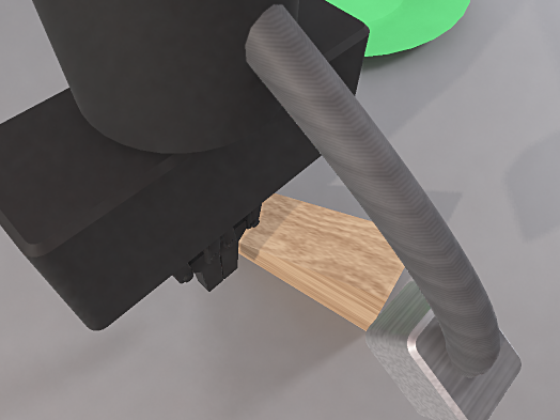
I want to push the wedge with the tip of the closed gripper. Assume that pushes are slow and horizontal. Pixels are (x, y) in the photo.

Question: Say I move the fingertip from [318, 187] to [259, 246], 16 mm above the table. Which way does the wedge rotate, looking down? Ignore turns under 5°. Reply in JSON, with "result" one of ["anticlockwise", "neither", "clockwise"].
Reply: {"result": "anticlockwise"}
